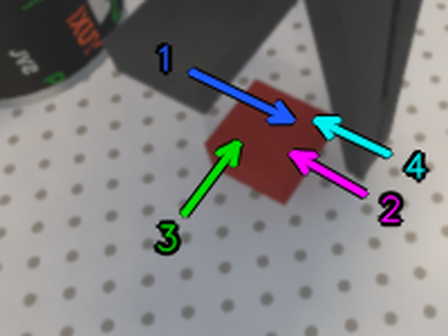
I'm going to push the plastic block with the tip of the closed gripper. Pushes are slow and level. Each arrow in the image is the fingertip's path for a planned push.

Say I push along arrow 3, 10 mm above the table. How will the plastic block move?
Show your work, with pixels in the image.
The push goes from (184, 213) to (237, 144).
In the image, it goes mostly up.
The center of mass is at (269, 141). Projected to the push's height, it's at (268, 136).
The push's line passes left of the center of mass.
Pushing up, left of the center of mass, turns it clockwise.
Answer: It slides, and turns clockwise by about 25° (seen from above).
